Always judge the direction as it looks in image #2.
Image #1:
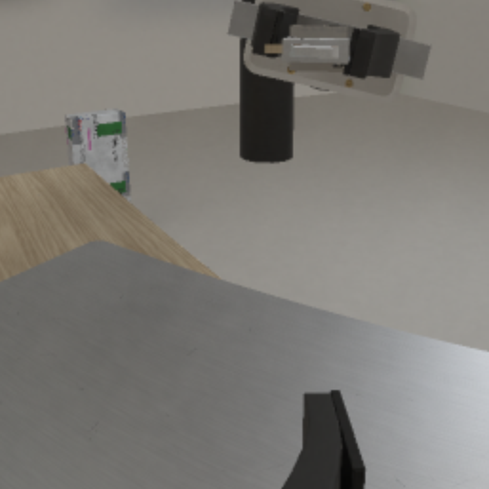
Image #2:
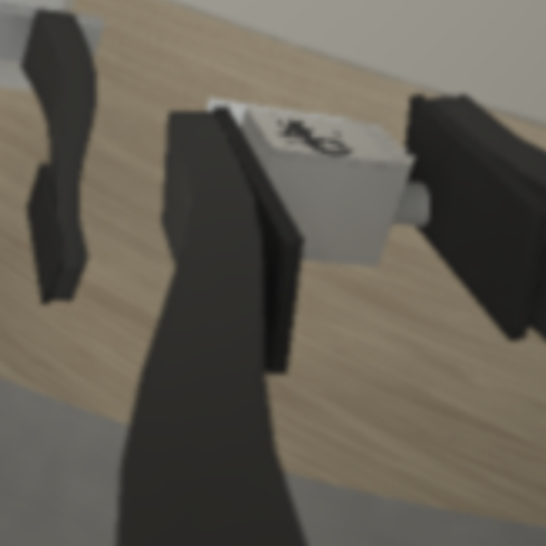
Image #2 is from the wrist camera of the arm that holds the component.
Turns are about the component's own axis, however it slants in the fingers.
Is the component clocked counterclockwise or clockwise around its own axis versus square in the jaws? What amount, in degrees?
clockwise, 11°
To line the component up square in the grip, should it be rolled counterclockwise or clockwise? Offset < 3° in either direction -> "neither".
counterclockwise
